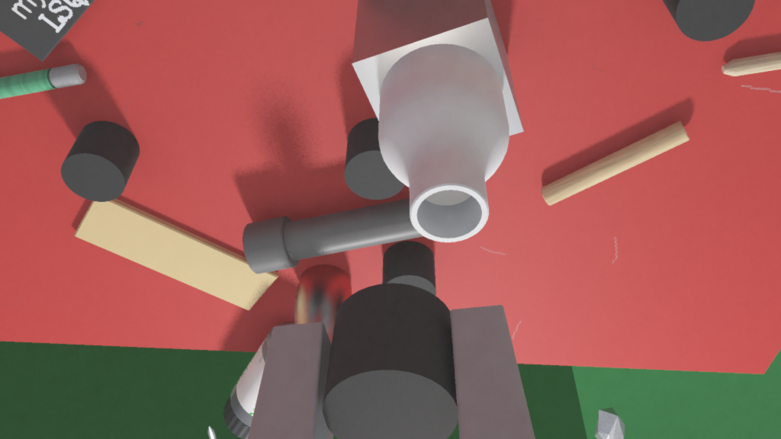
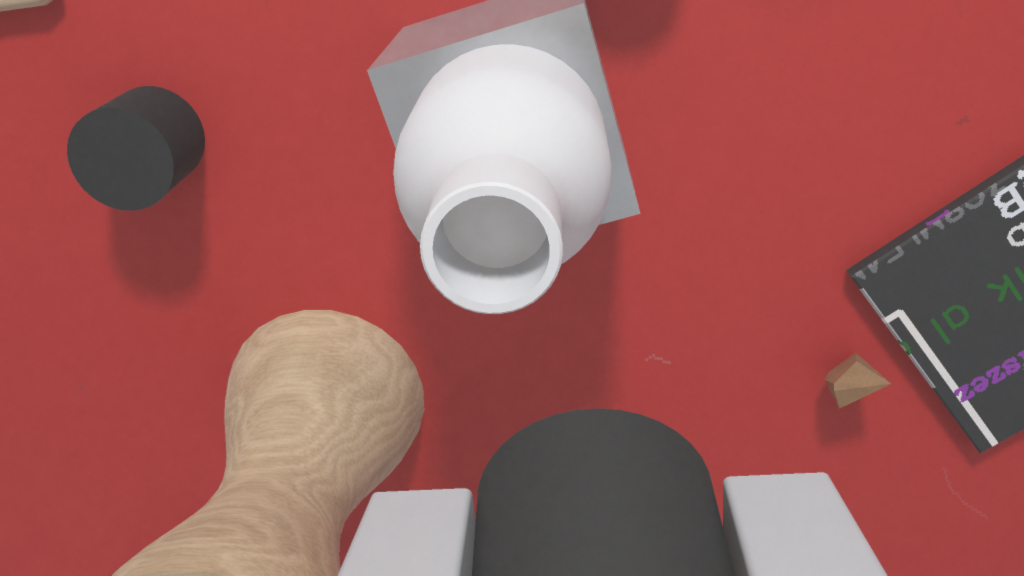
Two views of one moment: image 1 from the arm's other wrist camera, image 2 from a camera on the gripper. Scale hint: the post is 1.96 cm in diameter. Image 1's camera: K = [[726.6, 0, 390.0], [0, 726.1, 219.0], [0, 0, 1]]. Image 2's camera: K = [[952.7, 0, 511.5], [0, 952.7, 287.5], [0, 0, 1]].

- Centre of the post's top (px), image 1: (449,214)
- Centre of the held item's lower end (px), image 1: (394,326)
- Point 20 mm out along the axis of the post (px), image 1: (453,273)
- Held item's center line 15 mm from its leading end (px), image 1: (391,386)
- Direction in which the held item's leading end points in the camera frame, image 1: [0.04, -0.60, 0.80]
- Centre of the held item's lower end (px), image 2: (594,501)
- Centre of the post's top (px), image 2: (491,251)
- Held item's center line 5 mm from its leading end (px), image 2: (597,537)
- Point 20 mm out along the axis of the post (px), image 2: (481,316)
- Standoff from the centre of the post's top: 43 mm
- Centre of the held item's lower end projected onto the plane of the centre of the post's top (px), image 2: (582,313)
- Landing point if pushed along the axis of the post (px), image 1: (395,188)
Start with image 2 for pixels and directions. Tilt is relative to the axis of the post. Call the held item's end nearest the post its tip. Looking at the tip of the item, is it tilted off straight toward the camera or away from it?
Toward
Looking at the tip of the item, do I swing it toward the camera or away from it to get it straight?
Away
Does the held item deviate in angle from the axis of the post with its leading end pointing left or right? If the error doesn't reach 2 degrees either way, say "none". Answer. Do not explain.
none
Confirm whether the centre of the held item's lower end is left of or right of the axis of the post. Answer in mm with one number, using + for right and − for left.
13
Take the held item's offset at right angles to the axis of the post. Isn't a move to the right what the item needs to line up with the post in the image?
No
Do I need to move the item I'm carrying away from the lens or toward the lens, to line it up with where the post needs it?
I need to move it toward the lens.
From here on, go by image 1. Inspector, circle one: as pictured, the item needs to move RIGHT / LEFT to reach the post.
Right
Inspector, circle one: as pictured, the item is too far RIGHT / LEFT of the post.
Left
